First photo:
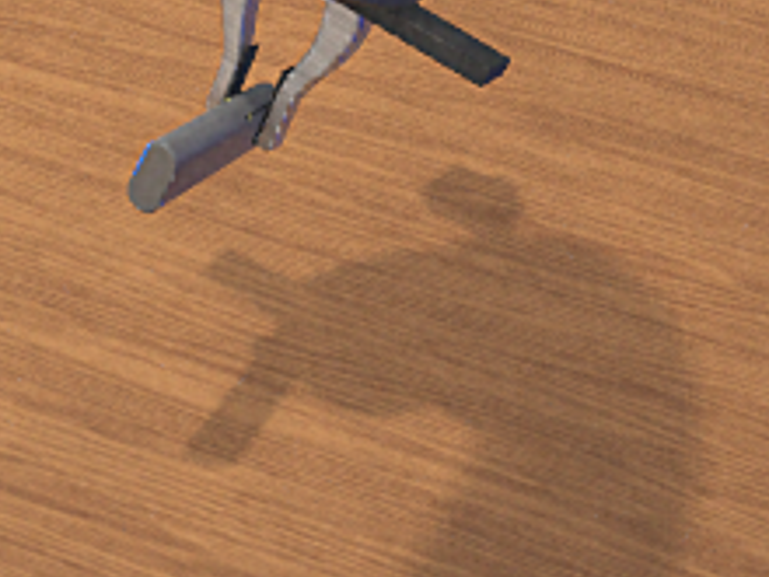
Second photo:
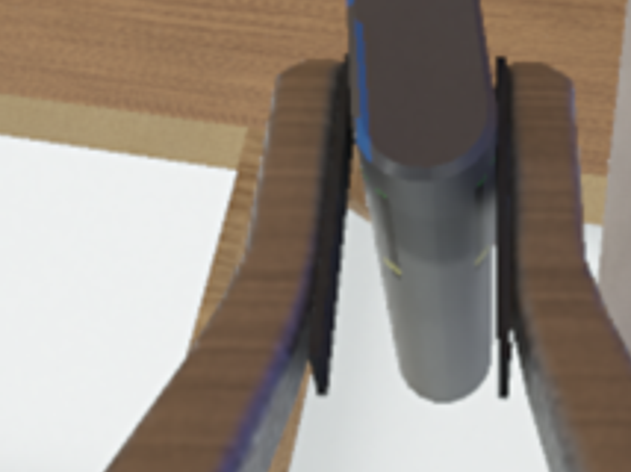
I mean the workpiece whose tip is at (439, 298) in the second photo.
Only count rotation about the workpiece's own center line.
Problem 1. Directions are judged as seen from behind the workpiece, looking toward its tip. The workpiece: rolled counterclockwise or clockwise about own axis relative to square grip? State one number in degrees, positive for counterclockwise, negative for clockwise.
8
